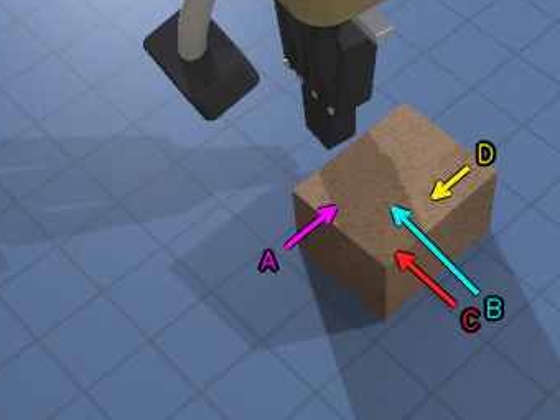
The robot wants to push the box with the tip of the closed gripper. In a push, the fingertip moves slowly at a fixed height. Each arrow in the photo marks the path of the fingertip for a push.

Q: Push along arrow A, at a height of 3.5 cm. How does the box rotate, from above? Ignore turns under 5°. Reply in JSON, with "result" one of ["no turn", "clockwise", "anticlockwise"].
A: {"result": "clockwise"}

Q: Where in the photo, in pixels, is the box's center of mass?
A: [395, 210]

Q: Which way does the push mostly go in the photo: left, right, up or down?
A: right

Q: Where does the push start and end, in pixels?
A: From [287, 245] to [333, 208]
